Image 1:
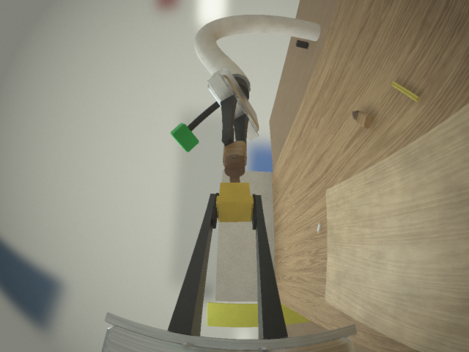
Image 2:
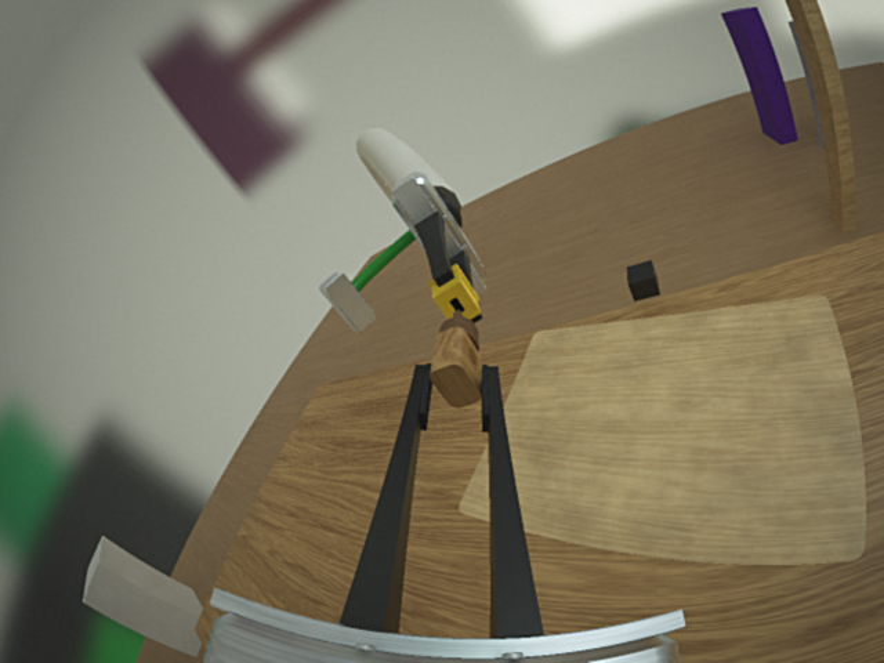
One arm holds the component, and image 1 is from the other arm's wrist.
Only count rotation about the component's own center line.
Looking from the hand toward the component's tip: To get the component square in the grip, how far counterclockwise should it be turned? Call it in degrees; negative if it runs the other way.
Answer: -27.4
